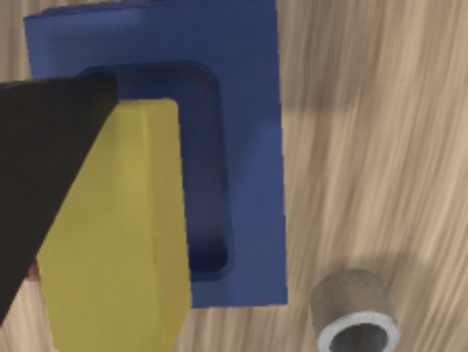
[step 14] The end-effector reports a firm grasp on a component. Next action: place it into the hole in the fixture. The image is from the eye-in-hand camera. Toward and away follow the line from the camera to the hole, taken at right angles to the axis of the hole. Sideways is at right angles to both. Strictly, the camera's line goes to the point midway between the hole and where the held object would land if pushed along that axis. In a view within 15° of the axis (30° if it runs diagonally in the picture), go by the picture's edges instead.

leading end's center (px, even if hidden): [132, 209]
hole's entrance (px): [155, 184]
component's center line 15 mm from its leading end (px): [112, 226]
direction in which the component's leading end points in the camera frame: [0.08, -0.03, 1.00]
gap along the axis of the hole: 9 mm
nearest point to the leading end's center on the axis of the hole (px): [149, 202]
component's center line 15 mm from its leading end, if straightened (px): [118, 243]
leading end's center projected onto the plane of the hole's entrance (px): [139, 191]

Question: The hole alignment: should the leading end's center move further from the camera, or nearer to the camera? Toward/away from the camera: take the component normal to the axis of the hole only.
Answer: nearer

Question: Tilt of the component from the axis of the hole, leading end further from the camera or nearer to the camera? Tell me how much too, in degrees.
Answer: 12° further
